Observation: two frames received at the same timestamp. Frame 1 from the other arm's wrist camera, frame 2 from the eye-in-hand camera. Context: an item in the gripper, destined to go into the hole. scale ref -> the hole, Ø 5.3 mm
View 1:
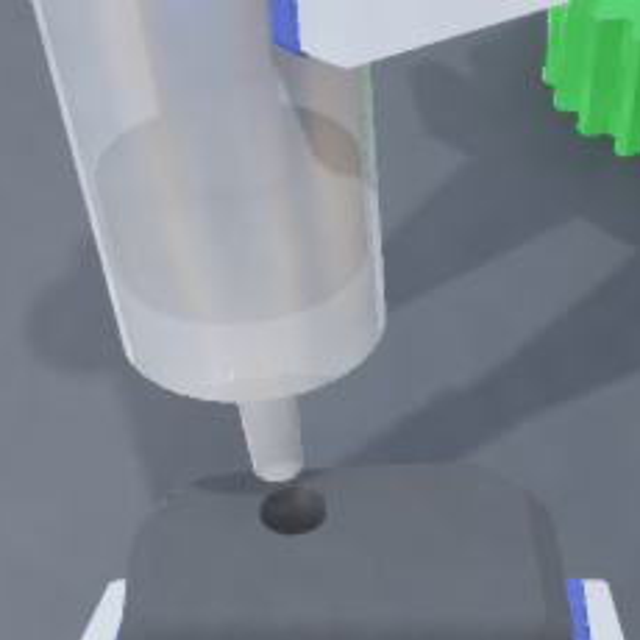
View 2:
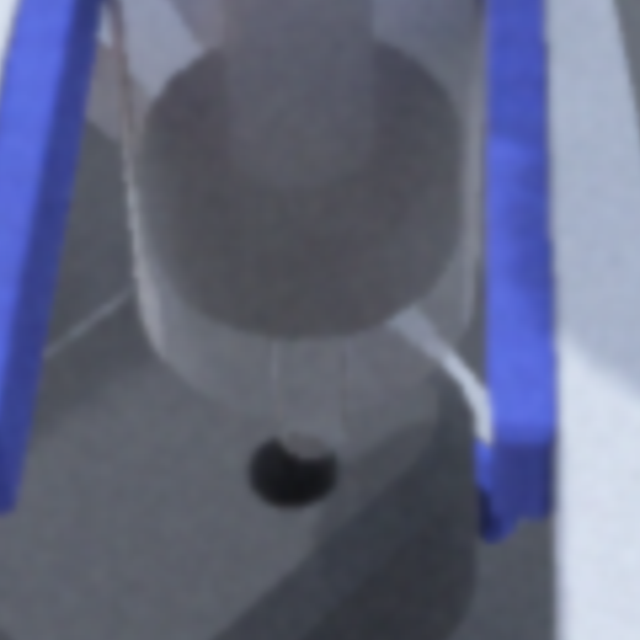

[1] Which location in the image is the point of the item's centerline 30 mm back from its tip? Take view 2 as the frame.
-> (298, 37)
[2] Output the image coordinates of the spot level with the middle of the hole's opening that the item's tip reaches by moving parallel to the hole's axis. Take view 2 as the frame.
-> (316, 472)
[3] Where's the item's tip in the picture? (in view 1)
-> (278, 465)
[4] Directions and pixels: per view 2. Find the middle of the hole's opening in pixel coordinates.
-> (293, 470)
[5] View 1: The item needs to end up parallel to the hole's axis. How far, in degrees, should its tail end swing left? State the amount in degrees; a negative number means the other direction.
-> -1
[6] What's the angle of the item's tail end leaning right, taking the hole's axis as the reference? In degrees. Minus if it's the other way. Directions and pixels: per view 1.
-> -1
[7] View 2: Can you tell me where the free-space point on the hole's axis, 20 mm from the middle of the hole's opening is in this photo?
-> (271, 233)
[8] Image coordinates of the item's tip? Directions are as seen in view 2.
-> (312, 432)
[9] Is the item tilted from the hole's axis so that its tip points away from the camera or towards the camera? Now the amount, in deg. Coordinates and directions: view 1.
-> Towards, 1°
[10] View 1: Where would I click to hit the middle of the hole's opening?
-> (294, 510)
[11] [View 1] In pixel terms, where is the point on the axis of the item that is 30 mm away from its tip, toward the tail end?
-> (210, 44)
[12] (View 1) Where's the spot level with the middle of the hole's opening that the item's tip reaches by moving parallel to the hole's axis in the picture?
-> (283, 501)
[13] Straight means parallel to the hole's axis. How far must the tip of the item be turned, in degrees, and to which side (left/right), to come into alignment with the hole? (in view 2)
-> 2 degrees, right
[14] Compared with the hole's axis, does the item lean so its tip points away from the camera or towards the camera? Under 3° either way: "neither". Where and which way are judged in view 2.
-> neither
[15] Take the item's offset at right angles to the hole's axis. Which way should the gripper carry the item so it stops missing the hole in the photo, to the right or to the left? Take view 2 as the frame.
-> It should carry it to the left.
